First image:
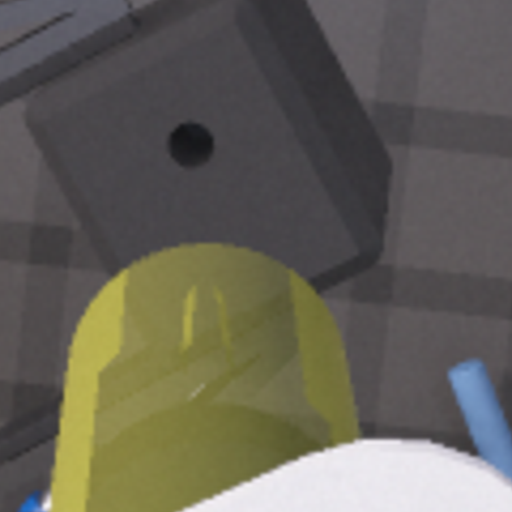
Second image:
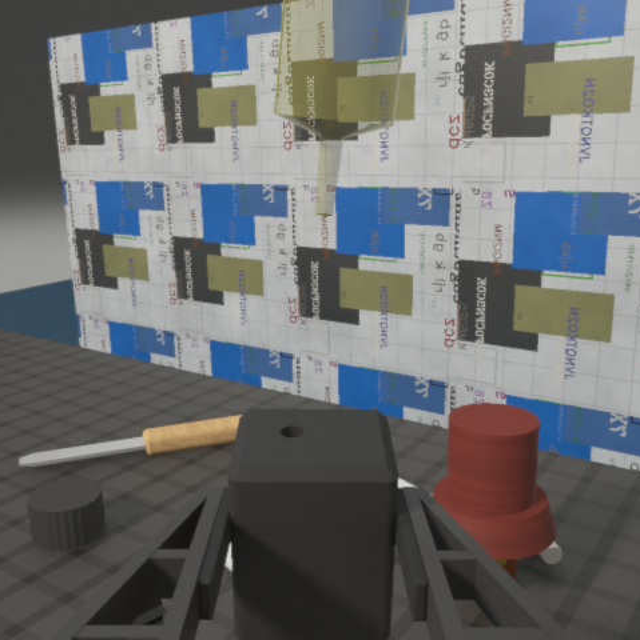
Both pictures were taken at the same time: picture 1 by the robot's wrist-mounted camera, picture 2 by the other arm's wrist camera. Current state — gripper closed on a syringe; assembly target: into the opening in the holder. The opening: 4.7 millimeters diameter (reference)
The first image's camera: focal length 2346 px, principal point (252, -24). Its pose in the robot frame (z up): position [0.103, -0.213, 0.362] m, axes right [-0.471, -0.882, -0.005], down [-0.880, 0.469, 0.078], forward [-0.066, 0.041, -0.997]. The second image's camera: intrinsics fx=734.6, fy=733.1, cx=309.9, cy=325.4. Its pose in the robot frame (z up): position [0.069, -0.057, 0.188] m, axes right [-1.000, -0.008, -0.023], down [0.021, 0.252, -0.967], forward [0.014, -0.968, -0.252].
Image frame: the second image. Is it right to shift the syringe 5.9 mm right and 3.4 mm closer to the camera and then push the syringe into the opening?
Not yet. That move goes the wrong way. Swing the syringe's back end 5.6° left and 4.3° closer to the camera, pivoting on its leading end. Shift the syringe 5.9 mm left and 3.4 mm closer to the camera. Then guide it straight in.
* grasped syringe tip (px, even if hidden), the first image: (205, 303)
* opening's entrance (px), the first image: (190, 145)
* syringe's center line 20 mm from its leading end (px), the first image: (208, 395)
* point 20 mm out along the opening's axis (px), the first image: (166, 194)
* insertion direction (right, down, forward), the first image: [0.08, -0.15, 0.99]
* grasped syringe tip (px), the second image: (323, 214)
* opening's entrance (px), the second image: (292, 431)
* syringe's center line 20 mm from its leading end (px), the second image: (335, 98)
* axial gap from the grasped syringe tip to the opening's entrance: 42.2 mm
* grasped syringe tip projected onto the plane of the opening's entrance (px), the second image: (321, 423)
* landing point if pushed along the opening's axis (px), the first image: (249, 181)
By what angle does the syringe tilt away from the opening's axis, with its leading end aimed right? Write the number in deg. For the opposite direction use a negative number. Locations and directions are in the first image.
-6.5
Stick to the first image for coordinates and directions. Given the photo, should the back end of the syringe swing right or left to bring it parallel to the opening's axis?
left
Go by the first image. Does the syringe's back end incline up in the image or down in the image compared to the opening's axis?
down
